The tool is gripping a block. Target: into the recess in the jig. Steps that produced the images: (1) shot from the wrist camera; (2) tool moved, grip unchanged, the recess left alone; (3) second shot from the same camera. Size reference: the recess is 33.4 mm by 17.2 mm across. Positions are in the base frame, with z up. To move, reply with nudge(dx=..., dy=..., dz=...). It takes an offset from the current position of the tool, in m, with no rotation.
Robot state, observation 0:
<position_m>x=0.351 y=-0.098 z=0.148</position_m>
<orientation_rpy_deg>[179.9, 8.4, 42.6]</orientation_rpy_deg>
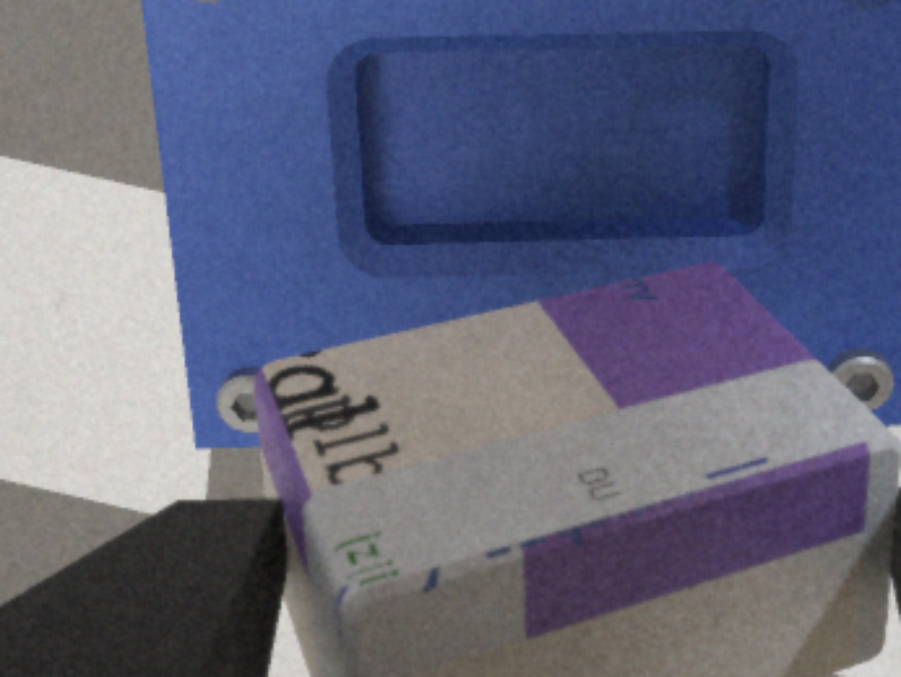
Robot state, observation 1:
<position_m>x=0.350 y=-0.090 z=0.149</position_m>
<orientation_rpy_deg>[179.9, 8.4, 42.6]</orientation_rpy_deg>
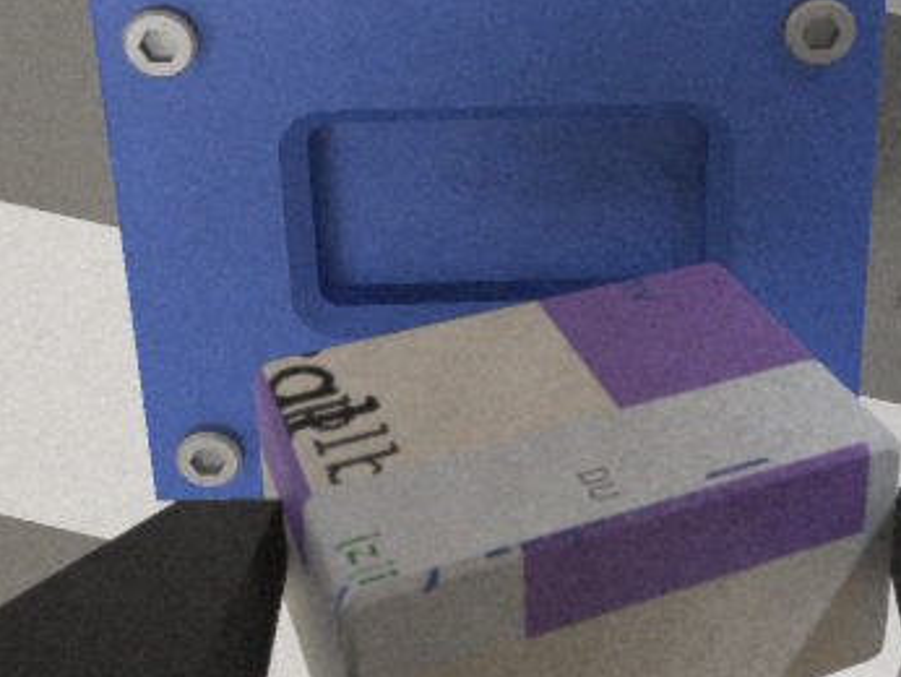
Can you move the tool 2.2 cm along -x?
nudge(dx=-0.022, dy=0.000, dz=0.000)
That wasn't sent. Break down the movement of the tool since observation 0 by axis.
x=-0.001 y=0.008 z=0.001
